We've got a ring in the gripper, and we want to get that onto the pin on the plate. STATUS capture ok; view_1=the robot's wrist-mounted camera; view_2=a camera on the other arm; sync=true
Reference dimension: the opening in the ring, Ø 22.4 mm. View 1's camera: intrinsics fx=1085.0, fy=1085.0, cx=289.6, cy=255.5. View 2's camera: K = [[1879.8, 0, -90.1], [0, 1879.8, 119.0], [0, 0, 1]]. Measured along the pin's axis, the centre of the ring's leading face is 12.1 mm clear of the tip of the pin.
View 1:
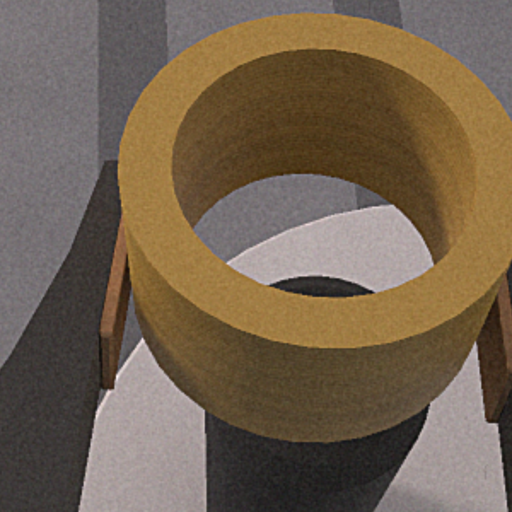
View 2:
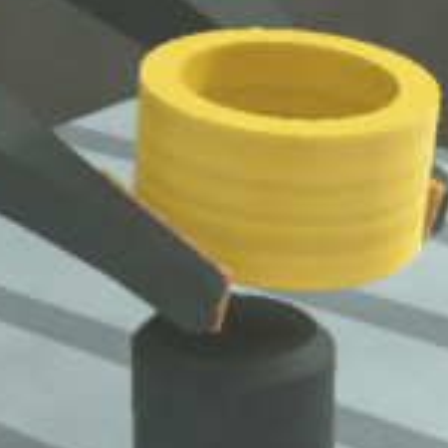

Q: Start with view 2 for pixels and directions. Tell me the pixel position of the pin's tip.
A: [232, 326]
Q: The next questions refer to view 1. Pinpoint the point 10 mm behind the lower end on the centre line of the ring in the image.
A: [317, 214]
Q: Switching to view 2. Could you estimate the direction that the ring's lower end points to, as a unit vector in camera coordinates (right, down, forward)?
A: [-0.01, 0.92, 0.38]
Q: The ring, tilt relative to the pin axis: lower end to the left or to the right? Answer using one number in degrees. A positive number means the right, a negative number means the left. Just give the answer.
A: -4.6
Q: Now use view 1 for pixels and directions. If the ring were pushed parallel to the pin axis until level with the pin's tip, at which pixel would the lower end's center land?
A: [298, 331]
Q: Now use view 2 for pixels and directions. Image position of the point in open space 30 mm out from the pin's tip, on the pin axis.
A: [231, 60]
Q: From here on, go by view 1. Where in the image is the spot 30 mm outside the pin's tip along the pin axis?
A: [358, 227]
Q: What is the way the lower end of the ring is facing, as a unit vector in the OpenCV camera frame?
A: [-0.06, 0.52, 0.85]
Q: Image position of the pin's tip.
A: [320, 372]
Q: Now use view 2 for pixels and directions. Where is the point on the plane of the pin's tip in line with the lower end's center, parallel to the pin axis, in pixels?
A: [273, 331]
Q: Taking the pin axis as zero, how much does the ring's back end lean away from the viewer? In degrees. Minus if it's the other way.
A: -3.8
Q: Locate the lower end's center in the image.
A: [273, 226]
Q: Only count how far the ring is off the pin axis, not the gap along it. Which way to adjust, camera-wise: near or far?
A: Far.
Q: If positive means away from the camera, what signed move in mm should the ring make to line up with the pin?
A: +1 mm
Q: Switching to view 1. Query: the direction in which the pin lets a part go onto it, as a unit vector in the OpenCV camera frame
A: [-0.06, 0.43, 0.90]
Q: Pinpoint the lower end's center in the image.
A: [308, 279]
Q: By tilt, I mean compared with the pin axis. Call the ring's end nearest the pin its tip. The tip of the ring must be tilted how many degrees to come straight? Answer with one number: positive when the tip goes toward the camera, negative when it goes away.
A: -5.8°
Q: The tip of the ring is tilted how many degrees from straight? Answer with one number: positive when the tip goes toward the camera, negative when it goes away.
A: +5.8°
